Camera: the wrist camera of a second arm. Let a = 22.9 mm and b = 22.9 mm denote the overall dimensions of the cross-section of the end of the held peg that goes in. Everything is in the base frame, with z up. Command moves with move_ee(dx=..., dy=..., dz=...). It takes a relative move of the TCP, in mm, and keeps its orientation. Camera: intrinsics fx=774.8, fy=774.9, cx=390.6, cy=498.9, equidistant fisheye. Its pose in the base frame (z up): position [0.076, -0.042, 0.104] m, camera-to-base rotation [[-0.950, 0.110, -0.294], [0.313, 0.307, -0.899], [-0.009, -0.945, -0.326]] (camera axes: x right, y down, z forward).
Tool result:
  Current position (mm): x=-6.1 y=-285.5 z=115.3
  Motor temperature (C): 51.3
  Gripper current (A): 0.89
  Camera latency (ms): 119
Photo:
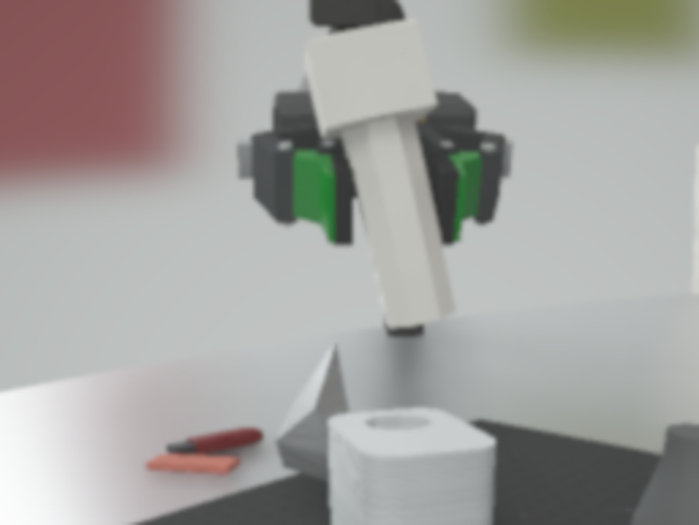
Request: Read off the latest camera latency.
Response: 119 ms
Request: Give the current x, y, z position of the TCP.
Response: x=-6.1 y=-285.5 z=115.3
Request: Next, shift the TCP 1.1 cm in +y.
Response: move_ee(dx=0.0, dy=11.0, dz=0.0)
